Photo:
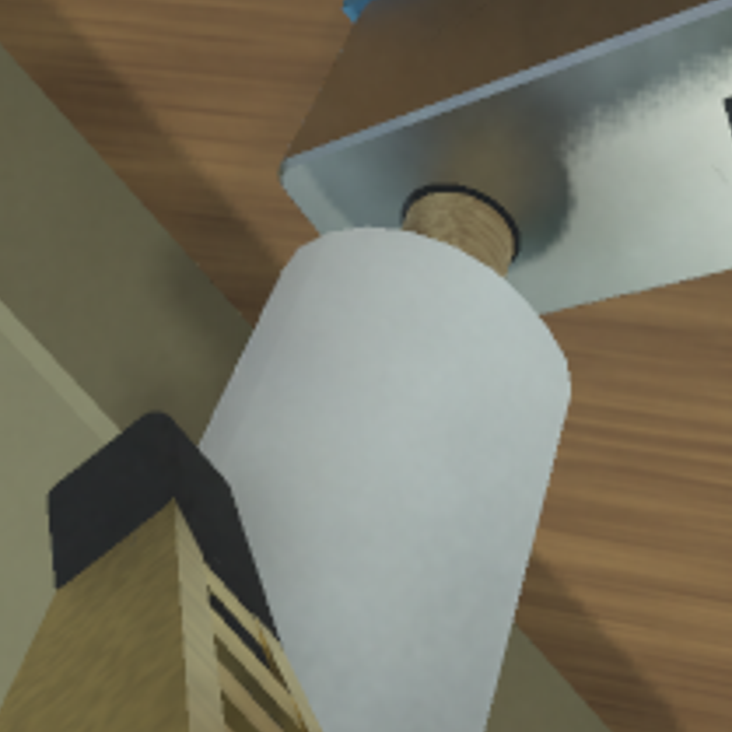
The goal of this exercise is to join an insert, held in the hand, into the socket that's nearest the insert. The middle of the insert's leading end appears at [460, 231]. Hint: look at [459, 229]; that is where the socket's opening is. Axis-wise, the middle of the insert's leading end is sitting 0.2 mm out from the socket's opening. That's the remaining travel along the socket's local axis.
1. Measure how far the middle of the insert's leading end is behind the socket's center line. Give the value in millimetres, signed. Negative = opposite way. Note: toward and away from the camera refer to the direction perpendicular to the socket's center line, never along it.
0

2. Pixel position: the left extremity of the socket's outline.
[402, 206]

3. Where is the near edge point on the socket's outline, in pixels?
[474, 189]

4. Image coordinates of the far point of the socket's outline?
[445, 267]

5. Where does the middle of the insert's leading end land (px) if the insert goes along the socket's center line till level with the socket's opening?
[460, 230]
